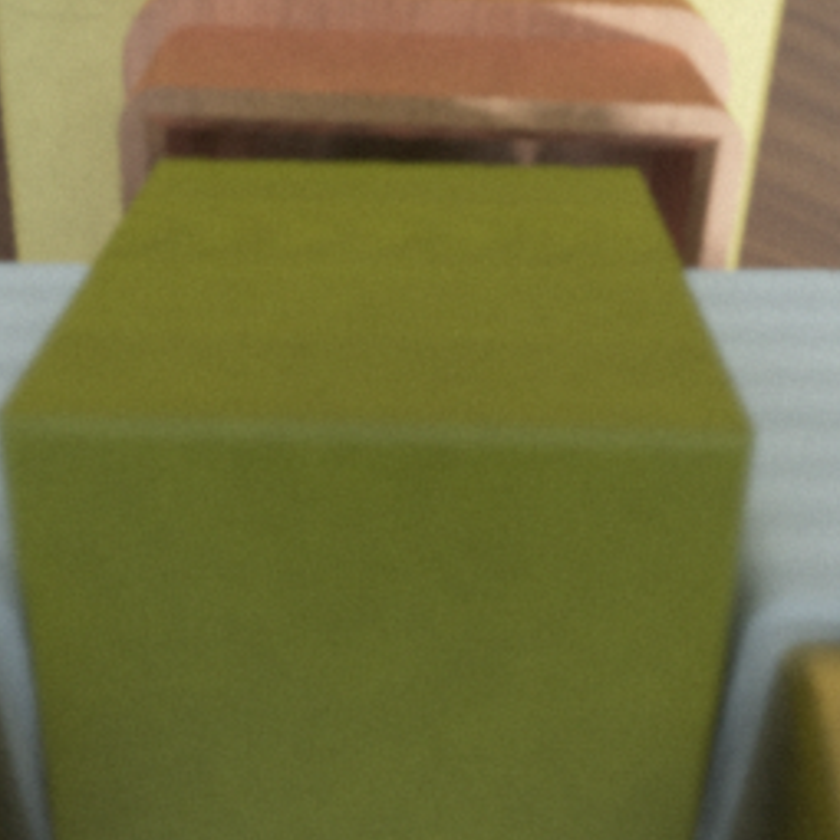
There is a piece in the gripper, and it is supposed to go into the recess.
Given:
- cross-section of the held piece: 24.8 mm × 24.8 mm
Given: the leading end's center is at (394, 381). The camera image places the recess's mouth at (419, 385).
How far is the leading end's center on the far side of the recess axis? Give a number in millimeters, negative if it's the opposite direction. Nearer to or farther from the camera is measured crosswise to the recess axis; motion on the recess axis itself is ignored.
-0.8

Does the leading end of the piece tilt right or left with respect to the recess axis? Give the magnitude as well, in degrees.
1.4 degrees right

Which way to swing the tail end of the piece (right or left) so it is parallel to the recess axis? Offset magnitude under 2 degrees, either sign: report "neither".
neither

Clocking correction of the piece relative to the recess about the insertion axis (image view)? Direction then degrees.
CW 1.7 deg

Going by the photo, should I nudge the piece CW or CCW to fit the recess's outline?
Nudge it 1.7° CW.

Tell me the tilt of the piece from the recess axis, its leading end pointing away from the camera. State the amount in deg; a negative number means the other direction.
2.7

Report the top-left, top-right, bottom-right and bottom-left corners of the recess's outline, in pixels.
(161, 131), (701, 152), (632, 595), (183, 580)

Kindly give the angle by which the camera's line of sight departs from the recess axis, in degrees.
26.3

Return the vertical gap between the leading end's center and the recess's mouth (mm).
1.0

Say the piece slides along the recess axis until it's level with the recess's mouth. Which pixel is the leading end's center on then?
(394, 373)
